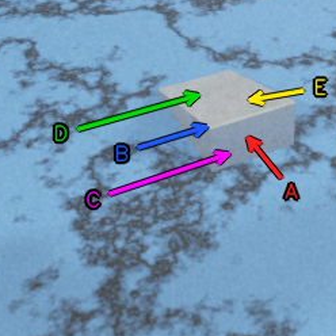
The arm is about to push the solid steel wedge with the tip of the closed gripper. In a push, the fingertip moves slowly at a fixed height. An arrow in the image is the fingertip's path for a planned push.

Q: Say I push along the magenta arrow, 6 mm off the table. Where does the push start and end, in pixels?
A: From [110, 193] to [227, 154]

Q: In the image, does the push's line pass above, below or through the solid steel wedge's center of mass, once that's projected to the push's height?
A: Below it

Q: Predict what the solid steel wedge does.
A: It slides, and turns counterclockwise by about 20° (seen from above).
